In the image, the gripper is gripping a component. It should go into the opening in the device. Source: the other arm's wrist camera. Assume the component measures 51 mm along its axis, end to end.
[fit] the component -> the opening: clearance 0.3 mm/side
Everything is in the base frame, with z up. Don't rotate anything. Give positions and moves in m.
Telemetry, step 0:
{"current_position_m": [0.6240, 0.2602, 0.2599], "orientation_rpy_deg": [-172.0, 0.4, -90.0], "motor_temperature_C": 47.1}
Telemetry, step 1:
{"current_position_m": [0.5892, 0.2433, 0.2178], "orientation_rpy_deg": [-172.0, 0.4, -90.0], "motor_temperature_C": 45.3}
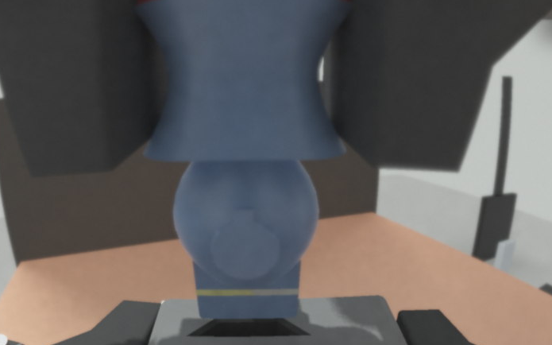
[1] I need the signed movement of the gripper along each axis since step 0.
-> [-0.0348, -0.0169, -0.0421]

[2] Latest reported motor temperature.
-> 45.3 C
